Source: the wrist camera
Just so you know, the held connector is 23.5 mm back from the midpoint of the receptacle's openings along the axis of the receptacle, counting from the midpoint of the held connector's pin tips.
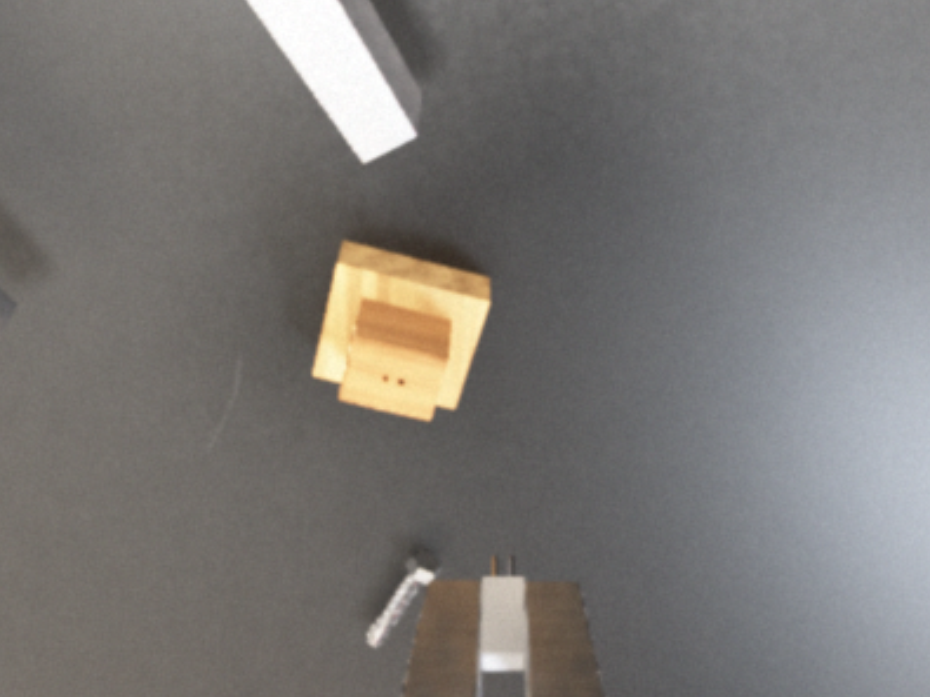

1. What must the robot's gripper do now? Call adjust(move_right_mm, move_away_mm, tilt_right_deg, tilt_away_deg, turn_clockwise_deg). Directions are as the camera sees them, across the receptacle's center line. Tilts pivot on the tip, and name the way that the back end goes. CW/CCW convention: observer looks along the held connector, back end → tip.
adjust(-19.5, -15.1, 0, 1, 16)
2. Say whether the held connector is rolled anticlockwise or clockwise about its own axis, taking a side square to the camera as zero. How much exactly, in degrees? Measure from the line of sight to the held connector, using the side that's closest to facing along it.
Unclear from this view: somewhere between 18° clockwise and 13° anticlockwise. A closer look or another angle would help.
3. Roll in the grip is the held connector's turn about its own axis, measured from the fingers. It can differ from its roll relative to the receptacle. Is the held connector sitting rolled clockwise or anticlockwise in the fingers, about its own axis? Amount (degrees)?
Hard to tell from this view: probably between 24° clockwise and 7° anticlockwise. I'd look again from closer, or from another side.
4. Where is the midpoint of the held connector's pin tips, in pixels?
(503, 558)
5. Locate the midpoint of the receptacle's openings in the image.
(392, 380)
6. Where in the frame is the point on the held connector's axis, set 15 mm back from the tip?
(503, 629)
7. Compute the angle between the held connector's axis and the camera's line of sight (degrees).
43
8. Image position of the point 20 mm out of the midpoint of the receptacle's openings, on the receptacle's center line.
(381, 459)
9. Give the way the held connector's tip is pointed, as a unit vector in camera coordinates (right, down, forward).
[0.01, -0.61, 0.79]
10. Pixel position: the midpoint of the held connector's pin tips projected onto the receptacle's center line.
(378, 474)
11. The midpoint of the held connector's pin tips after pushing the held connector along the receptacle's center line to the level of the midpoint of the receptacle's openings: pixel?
(504, 461)
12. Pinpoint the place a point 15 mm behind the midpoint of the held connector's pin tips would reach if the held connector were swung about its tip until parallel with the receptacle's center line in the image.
(502, 631)
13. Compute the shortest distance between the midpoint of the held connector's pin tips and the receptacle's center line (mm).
25
